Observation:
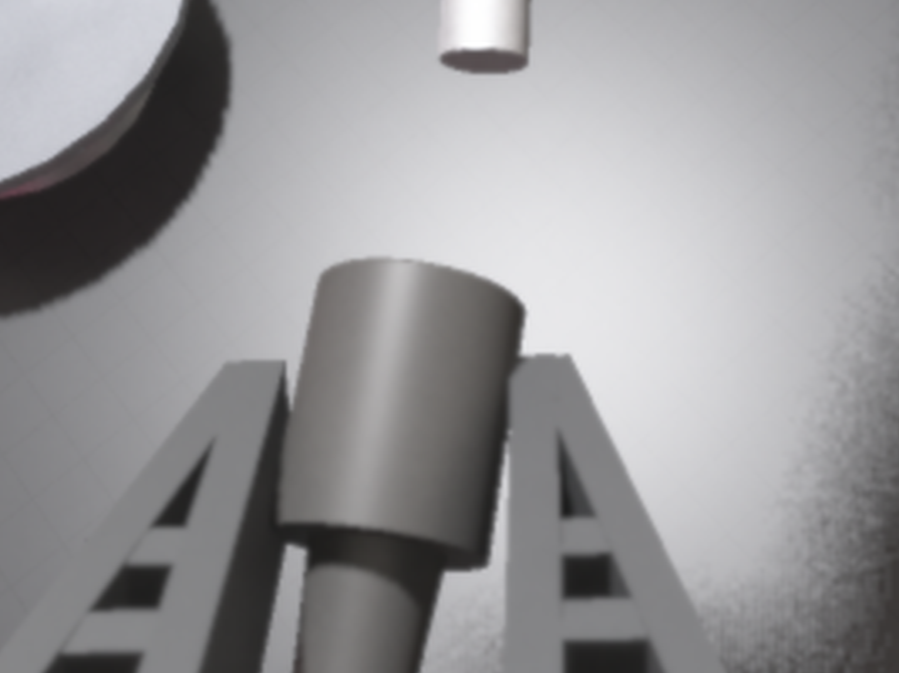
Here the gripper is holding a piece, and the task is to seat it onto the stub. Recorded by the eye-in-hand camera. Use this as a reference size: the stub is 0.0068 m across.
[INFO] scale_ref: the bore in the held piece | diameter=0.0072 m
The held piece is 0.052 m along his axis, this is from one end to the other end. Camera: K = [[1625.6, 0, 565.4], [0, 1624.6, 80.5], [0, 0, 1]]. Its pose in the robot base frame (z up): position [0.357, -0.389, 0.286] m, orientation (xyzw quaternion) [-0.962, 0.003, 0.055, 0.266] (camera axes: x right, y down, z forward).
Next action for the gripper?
Swing the piece's tail end 7° right and 8° farther from the camera, pivoting on its leading end. Shift the piece 3.6 mm right and 1.5 mm closer to the camera. Then push it straight on.
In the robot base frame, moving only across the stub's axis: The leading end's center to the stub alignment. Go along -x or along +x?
+x
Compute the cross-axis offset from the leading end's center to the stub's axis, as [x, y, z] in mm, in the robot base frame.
[3.8, -0.3, 0.8]
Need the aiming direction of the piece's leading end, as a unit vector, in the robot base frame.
[0.12, 0.99, 0.07]
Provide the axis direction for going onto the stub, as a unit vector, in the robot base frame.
[0.03, 0.97, 0.24]
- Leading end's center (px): [423, 294]
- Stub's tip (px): [483, 61]
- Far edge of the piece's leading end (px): [421, 324]
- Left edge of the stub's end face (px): [438, 58]
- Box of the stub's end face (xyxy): [438, 46, 528, 74]
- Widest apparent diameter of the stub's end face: 90 px
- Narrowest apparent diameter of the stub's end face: 27 px
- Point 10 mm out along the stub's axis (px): [477, 191]
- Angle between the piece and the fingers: 42°
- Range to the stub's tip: 12.2 cm
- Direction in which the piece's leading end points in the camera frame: [0.13, -0.89, 0.43]
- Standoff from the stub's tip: 17.5 mm
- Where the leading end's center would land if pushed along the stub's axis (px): [435, 64]
